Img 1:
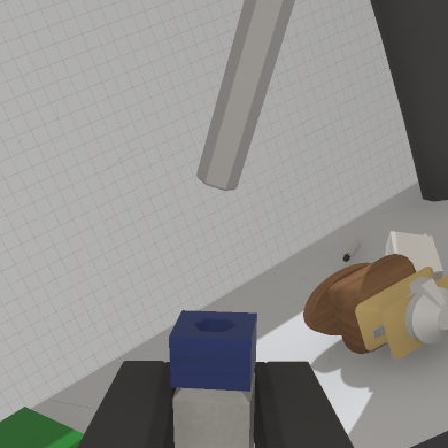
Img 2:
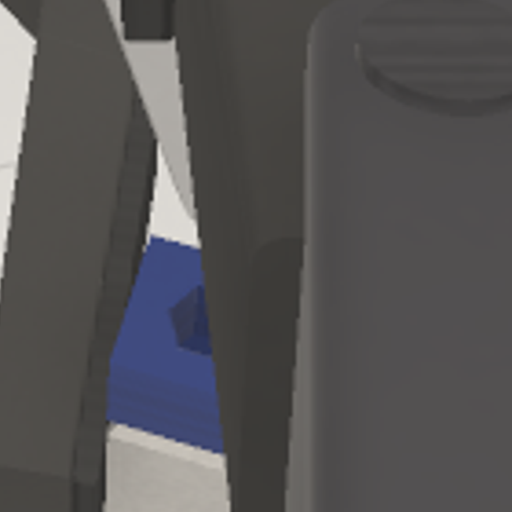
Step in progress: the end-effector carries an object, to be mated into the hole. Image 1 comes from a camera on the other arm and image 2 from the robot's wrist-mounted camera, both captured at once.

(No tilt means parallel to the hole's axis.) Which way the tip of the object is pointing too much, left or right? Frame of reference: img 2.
It points too much to the right.
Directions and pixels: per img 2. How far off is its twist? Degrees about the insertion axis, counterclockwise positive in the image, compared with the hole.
+5
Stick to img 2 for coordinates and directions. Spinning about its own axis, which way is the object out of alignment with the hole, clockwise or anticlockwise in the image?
It's out anticlockwise.
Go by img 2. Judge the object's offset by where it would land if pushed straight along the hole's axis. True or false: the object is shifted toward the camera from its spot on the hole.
True
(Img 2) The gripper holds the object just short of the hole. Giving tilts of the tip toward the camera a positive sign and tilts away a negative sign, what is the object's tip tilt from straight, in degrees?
+4°
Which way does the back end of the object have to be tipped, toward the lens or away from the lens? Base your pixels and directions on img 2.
Toward the lens
